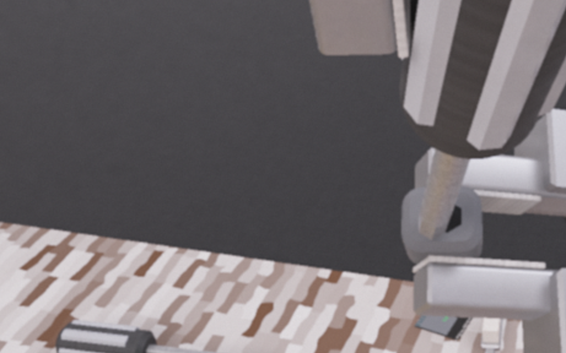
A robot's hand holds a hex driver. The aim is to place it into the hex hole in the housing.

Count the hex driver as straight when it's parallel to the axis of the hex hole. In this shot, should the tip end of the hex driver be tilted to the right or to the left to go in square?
It should be tilted to the right.

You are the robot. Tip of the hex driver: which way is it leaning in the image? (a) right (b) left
b

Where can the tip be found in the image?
x=431, y=225

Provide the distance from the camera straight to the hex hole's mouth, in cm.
19.7 cm

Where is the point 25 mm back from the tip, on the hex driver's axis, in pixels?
x=442, y=189

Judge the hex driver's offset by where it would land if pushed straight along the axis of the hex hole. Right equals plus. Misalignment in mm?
-3 mm

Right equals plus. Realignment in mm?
3 mm

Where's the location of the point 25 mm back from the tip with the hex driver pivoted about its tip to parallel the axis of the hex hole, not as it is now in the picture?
x=425, y=193

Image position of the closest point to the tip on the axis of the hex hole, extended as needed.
x=446, y=215

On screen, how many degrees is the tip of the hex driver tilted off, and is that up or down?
2°, down

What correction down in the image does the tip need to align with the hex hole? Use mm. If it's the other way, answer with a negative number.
-2

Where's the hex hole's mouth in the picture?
x=447, y=216

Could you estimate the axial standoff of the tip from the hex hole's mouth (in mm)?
1

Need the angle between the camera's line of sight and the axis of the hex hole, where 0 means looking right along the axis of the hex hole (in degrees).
15

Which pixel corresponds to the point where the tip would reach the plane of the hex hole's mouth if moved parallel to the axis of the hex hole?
x=431, y=226
